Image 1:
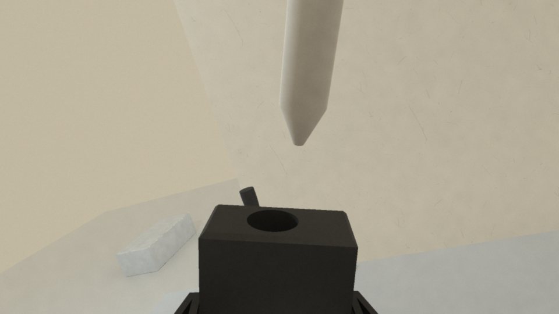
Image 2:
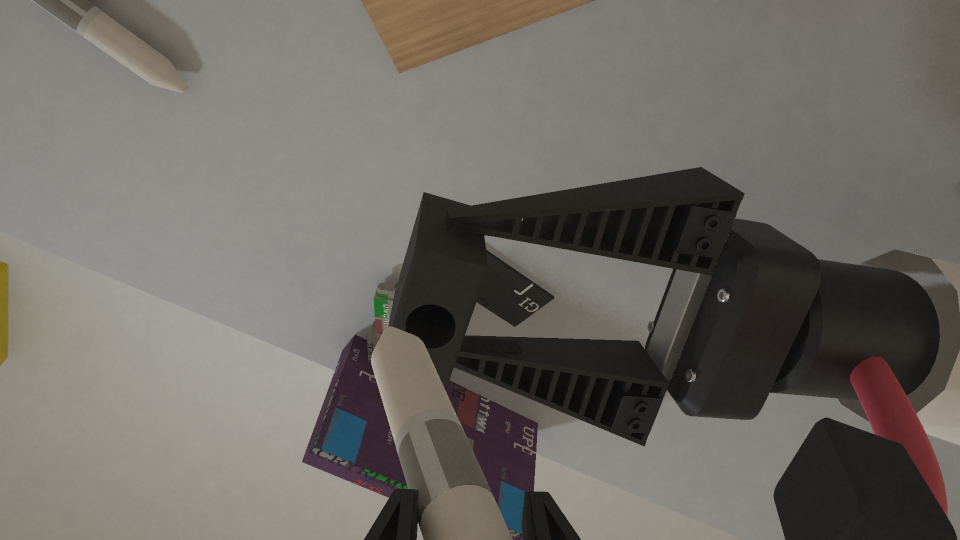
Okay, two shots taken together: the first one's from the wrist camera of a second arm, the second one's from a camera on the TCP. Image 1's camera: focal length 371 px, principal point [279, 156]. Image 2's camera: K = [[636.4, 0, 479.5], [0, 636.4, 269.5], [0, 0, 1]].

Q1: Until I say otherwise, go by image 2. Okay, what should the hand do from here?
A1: Tilt the grasped sample tube's tail end 16° left, pivoting on its tip. Shift the grasped sample tube 12 mm right and 9 mm away from the camera. Then push it straight in.
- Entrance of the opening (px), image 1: [272, 220]
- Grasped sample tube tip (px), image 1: [298, 143]
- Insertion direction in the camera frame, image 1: [-0.04, 0.97, 0.26]
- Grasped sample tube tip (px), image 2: [389, 332]
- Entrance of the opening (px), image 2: [430, 326]
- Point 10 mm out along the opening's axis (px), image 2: [429, 343]
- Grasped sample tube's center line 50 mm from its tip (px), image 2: [435, 452]
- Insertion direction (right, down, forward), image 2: [-0.04, -0.40, 0.92]
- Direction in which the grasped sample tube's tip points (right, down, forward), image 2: [-0.31, -0.41, 0.86]
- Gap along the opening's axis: 21 mm
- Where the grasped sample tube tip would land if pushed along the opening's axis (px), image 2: [396, 298]
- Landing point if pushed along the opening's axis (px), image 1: [295, 205]
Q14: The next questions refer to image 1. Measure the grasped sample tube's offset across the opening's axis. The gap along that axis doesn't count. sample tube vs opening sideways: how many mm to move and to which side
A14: 7 mm, left
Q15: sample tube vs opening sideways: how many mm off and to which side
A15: 7 mm, right
